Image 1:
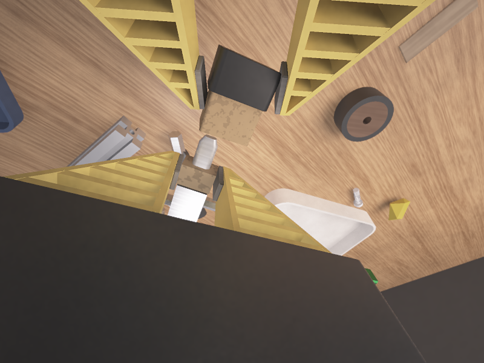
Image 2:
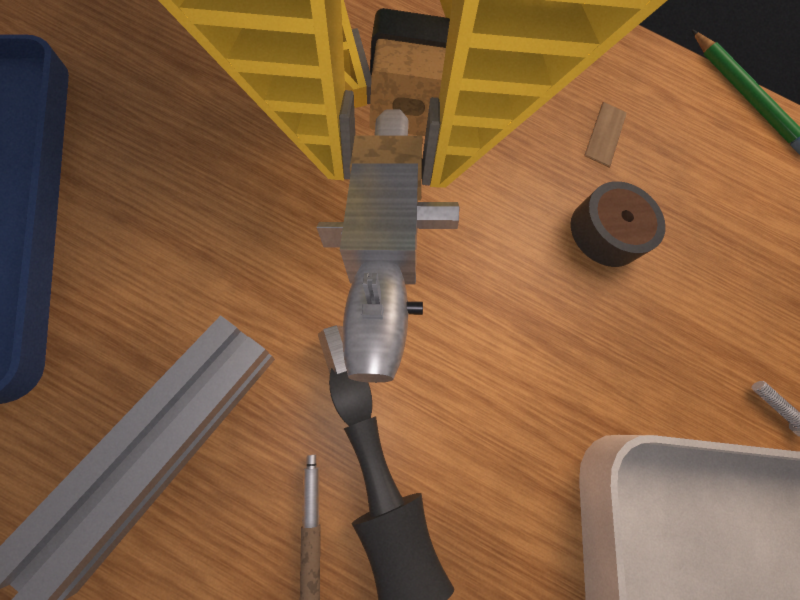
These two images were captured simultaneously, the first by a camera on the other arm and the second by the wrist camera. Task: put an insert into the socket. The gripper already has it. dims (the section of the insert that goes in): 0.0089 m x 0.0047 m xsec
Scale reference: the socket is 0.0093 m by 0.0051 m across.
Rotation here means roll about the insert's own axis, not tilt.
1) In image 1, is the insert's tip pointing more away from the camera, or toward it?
Toward
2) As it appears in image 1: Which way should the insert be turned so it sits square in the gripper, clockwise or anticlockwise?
Anticlockwise
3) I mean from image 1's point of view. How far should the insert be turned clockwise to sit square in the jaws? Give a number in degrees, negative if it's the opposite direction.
-6
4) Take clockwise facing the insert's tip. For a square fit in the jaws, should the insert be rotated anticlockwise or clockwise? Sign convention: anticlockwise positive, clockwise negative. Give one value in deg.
6
